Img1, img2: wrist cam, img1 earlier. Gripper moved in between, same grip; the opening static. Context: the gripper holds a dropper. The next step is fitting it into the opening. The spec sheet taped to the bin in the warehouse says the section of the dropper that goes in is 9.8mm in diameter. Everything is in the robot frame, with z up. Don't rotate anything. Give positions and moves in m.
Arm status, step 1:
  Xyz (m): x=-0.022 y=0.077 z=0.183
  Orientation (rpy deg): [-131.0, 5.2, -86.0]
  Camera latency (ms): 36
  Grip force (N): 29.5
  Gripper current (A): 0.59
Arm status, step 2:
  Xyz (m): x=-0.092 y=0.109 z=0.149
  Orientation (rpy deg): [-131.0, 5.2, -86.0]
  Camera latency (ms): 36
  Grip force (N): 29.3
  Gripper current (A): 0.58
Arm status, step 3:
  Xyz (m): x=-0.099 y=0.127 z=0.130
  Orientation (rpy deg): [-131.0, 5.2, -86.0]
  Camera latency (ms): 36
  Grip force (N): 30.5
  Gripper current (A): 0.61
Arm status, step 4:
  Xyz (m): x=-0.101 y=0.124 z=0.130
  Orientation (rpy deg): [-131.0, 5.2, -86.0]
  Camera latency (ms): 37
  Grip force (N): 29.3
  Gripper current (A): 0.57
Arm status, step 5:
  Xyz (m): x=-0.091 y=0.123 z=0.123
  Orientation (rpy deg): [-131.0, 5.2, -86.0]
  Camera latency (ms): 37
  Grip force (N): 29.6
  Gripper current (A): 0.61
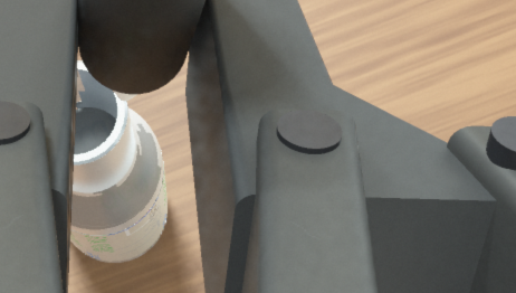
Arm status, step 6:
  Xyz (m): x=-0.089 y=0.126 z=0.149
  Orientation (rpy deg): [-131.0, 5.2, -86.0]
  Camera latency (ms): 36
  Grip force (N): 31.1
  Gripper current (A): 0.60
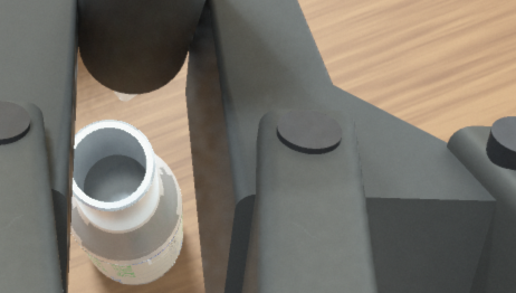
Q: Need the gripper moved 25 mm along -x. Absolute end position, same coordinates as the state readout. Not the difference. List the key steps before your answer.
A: Now at x=-0.089 y=0.126 z=0.149
Move by x=-0.025 y=0.000 z=0.000
x: -0.089 - 0.025 = -0.114
y: 0.126 + 0.000 = 0.126
z: 0.149 + 0.000 = 0.149
=> x=-0.114 y=0.126 z=0.149
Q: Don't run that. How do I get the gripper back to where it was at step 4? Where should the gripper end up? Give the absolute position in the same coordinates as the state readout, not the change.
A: x=-0.101 y=0.124 z=0.130
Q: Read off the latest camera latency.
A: 36 ms
